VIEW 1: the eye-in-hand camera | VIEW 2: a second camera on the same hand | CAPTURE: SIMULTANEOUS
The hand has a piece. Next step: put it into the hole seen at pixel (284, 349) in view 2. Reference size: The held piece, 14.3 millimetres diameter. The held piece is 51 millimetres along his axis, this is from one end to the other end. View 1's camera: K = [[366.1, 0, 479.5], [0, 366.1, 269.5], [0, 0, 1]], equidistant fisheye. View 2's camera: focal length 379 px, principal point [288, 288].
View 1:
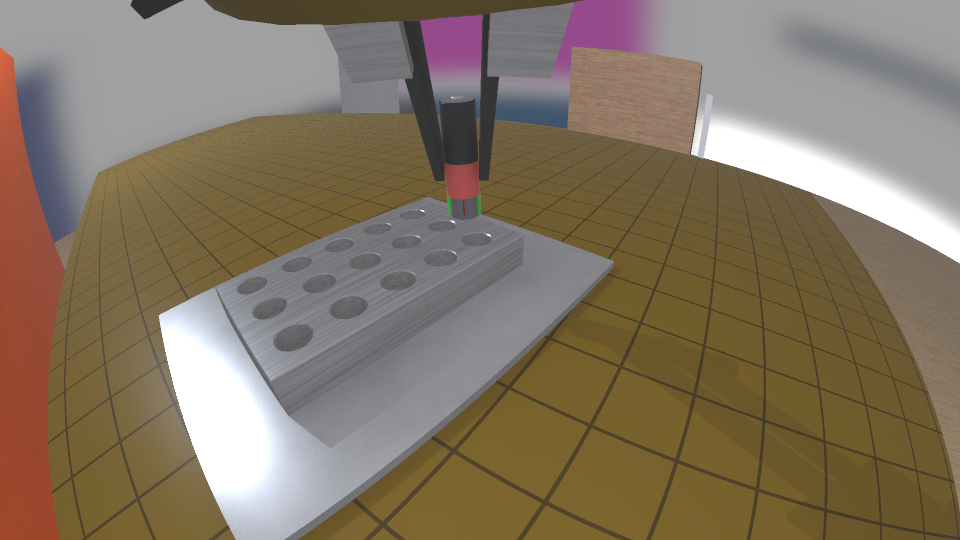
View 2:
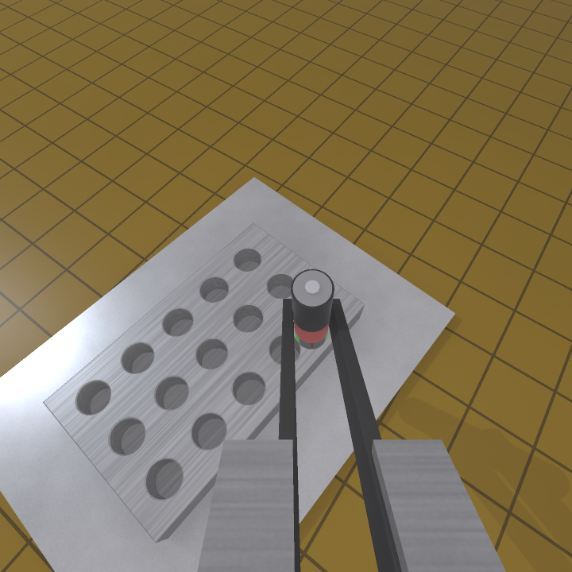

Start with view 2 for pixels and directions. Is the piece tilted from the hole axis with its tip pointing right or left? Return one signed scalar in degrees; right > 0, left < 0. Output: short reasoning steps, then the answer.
Tip at [311, 333]
50 mm back along its center line: [312, 287]
If it were straight, that would be at [319, 277]
The difference has a component of 6.1 px left
At about 3.04 px/mm, that's 6.1 / 3.04 = 2.0 mm
Its upper end leans asin(2.0 / 50) = 2° that way, so its tip points right
Answer: 2

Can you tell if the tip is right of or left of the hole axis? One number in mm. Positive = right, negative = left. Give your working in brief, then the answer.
Tip at [311, 333], hole at [284, 349]
Gap along the axis ≈ 23.1 mm
Pushed straight in, it lands at [308, 351]
Its miss has a component of 23.8 px right
Scale that way ≈ 2.0 px/mm
Offset = 23.8 / 2.0 = 11.9 mm
Answer: 11.9

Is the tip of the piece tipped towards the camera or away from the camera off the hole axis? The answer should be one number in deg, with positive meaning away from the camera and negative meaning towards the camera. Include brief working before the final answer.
Tip at [311, 333]
50 mm back along its center line: [312, 287]
If it were straight, that would be at [319, 277]
The difference has a component of 10.9 px towards the camera
At about 2.64 px/mm, that's 10.9 / 2.64 = 4.1 mm
Its upper end leans asin(4.1 / 50) = 5° that way, so its tip points away from the camera
Answer: 5
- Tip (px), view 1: [464, 212]
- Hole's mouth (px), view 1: [440, 257]
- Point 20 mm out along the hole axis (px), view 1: [438, 218]
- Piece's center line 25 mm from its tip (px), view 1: [461, 159]
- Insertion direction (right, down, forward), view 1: [0.00, 0.85, 0.52]
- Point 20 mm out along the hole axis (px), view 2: [284, 334]
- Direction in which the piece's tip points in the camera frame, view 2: [0.05, 0.41, 0.91]
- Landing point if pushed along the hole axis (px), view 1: [465, 258]
